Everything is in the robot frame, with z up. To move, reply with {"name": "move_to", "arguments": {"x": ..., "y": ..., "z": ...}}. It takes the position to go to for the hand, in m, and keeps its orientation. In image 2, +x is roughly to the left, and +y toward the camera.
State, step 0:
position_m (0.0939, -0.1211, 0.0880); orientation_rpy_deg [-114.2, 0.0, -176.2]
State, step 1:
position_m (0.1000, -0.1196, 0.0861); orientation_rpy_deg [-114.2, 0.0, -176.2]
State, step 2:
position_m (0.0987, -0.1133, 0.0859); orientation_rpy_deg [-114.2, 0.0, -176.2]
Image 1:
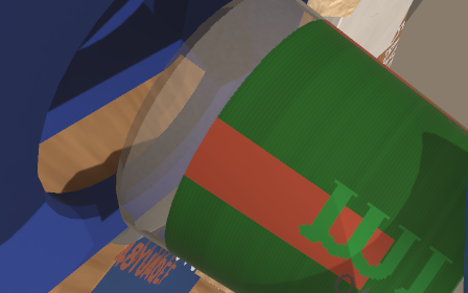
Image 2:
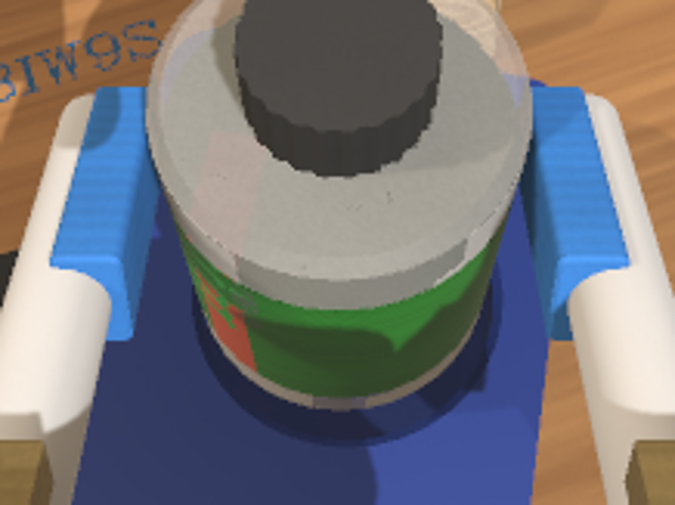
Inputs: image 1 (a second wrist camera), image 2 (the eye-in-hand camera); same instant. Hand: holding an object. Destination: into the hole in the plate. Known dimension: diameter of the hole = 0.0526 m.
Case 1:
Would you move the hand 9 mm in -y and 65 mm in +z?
{"name": "move_to", "arguments": {"x": 0.0987, "y": -0.1223, "z": 0.1509}}

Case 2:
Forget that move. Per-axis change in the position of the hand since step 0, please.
(0.0048, 0.0078, -0.0021)
